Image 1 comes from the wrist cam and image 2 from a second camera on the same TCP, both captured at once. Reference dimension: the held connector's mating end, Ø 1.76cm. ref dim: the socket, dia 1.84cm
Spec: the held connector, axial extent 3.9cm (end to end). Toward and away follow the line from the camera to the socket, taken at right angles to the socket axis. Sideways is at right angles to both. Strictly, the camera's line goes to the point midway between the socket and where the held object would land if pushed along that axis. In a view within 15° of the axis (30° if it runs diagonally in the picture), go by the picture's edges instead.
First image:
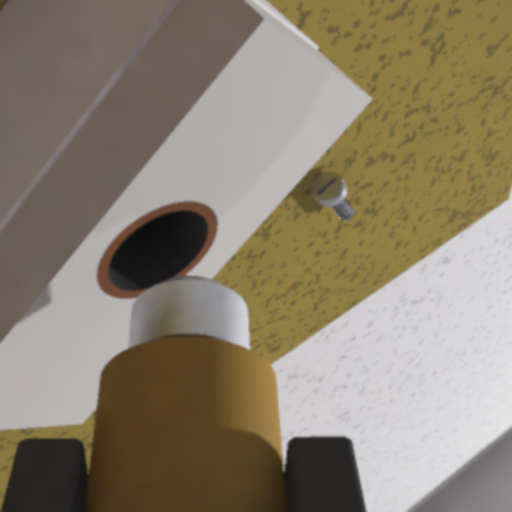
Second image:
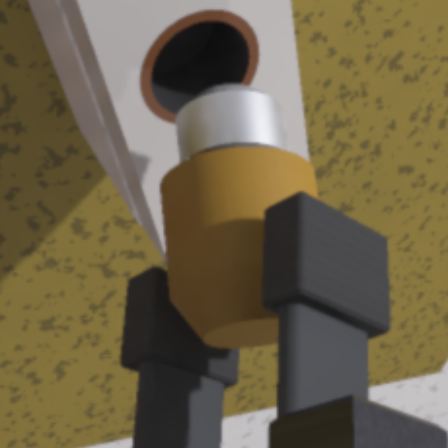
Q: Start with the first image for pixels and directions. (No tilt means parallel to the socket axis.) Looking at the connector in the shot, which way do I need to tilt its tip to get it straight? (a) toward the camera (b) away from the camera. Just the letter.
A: a

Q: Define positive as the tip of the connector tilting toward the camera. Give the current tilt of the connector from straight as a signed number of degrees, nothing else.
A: -11.4

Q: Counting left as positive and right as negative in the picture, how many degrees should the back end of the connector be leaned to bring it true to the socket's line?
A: -27.8°

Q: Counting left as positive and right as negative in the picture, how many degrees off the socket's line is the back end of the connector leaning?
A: 27.8°

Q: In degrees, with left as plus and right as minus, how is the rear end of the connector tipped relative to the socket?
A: +27.8°
